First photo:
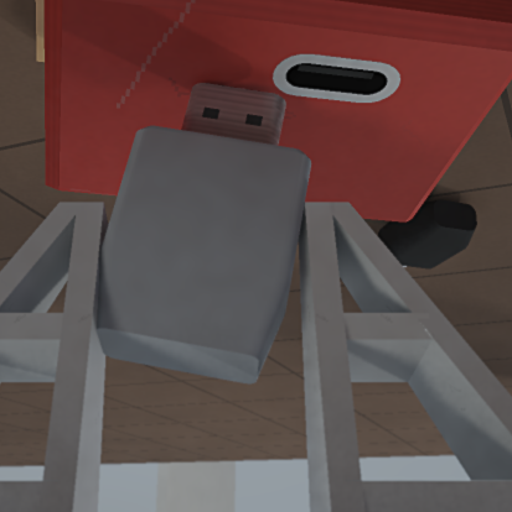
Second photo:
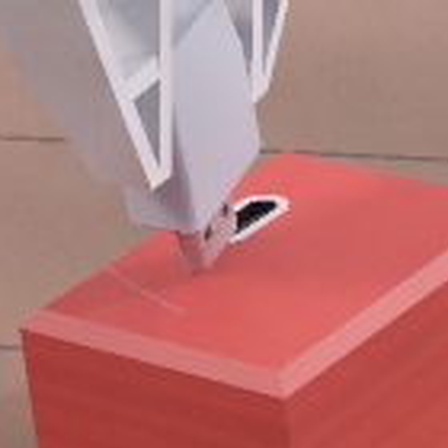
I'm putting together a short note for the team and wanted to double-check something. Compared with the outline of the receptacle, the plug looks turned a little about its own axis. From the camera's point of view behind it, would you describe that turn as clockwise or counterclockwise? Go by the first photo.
Counterclockwise

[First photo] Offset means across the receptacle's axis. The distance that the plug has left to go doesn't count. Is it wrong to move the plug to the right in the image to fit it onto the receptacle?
No

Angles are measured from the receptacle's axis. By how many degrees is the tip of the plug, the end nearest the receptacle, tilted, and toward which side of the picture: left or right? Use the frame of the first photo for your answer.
11° to the right

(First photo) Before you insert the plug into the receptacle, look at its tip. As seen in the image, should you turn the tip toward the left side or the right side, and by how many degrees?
The left side, 11 degrees
